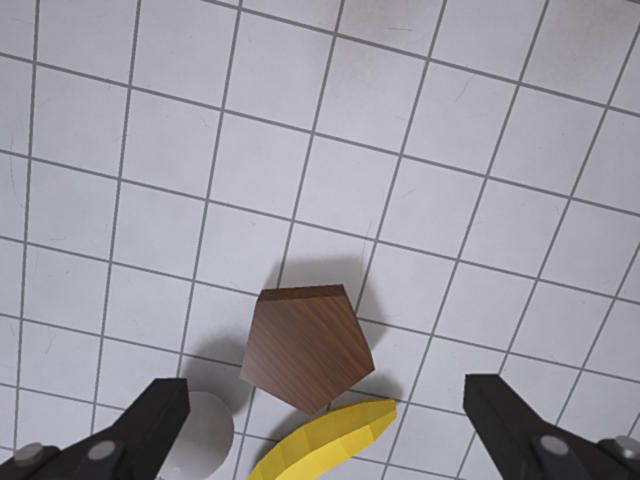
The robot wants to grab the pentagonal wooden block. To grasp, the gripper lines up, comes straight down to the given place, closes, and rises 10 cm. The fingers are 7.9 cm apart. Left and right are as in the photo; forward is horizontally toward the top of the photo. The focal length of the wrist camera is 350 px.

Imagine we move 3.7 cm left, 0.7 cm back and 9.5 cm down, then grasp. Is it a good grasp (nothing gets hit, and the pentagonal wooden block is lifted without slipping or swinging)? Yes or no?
No

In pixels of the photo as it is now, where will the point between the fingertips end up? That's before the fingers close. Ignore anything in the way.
(257, 291)

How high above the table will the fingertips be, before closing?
0.4 cm

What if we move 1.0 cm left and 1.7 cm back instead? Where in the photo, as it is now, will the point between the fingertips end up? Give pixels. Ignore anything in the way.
(293, 442)

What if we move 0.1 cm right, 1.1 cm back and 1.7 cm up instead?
(330, 477)
